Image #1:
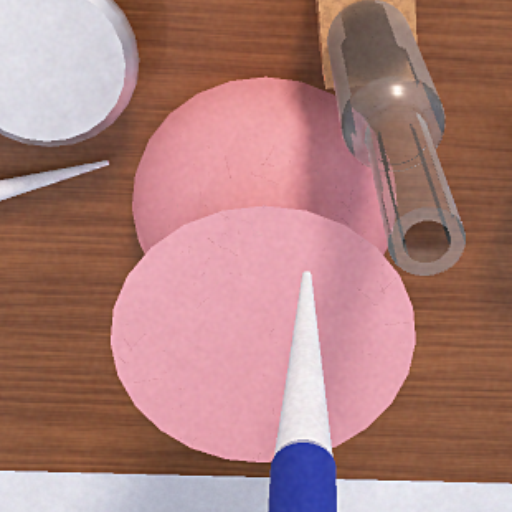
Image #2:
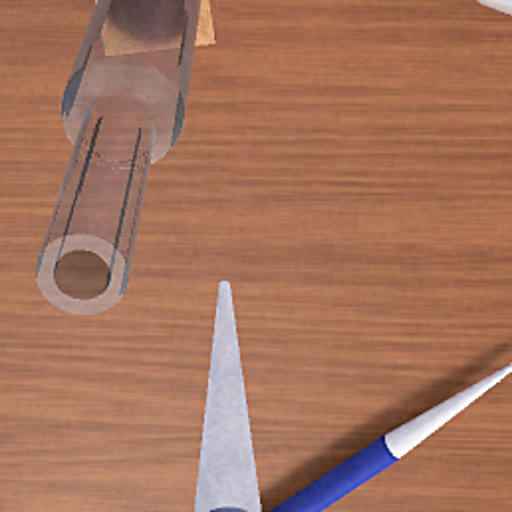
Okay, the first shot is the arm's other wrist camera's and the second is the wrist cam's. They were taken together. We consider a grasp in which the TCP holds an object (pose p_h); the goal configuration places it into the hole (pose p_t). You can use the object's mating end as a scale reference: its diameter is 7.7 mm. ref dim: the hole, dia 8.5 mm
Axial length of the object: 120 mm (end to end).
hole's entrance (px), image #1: [426, 241]
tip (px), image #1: [306, 275]
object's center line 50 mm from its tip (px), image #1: [303, 482]
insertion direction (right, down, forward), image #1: [-0.04, -0.40, 0.92]
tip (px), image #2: [224, 285]
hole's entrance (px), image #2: [82, 275]
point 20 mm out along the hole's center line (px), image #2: [60, 360]
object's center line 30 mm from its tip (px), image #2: [226, 429]
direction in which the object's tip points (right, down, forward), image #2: [-0.03, -0.34, 0.94]
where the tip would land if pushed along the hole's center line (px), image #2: [226, 257]
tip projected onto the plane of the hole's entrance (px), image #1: [305, 254]
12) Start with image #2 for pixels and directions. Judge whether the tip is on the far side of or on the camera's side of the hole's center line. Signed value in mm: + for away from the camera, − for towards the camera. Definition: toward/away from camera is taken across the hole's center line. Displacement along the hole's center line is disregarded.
-7
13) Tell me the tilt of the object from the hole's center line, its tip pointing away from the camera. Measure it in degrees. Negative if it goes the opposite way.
0.6
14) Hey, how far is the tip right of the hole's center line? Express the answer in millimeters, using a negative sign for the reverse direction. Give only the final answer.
21
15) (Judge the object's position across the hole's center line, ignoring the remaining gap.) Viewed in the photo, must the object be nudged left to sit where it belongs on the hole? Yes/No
Yes
